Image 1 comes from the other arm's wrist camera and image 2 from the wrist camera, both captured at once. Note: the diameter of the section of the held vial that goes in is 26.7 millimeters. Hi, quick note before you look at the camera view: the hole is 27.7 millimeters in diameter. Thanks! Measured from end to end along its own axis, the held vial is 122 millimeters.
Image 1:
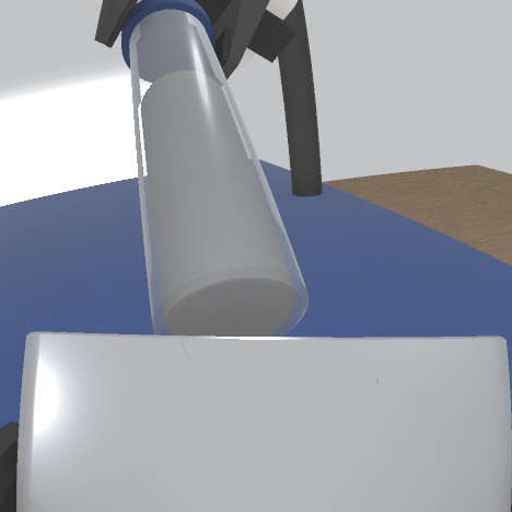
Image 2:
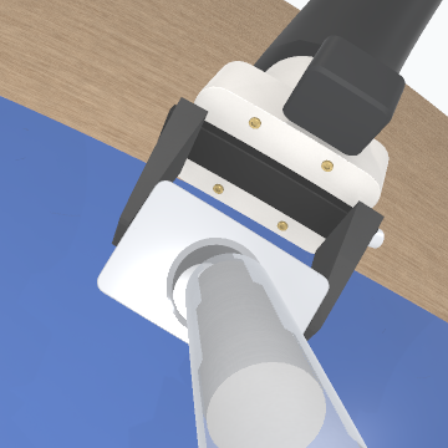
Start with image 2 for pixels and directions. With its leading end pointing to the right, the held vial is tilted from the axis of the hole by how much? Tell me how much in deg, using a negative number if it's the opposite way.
-1
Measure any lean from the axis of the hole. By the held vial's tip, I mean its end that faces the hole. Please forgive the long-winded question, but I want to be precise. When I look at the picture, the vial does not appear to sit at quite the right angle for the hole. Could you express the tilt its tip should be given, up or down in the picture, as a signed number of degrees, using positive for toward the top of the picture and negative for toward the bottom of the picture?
-22°
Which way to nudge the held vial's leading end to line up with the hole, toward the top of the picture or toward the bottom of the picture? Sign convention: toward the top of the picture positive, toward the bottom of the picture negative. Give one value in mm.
2.7
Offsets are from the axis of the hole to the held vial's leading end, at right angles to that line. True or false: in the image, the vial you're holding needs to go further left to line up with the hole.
True
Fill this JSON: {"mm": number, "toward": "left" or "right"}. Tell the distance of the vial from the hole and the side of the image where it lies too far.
{"mm": 3.3, "toward": "right"}
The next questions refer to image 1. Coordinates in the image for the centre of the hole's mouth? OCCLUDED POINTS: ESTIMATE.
(258, 361)
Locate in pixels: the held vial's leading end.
(233, 322)
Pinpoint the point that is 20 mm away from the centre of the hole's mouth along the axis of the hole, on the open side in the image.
(258, 246)
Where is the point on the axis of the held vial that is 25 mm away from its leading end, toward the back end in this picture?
(209, 217)
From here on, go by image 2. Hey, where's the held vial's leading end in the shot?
(229, 295)
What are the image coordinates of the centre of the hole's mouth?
(216, 287)
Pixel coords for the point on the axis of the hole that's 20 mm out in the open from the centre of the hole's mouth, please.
(222, 282)
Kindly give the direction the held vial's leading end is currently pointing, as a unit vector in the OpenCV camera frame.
[-0.16, -0.38, 0.91]
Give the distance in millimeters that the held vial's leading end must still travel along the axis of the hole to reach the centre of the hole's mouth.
6.5 mm
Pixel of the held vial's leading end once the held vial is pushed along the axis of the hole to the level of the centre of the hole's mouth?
(227, 296)
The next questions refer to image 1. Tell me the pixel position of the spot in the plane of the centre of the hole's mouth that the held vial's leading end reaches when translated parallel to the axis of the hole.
(232, 361)
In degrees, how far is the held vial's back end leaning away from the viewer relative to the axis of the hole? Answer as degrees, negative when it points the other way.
19
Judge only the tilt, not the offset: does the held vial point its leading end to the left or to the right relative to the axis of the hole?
Right
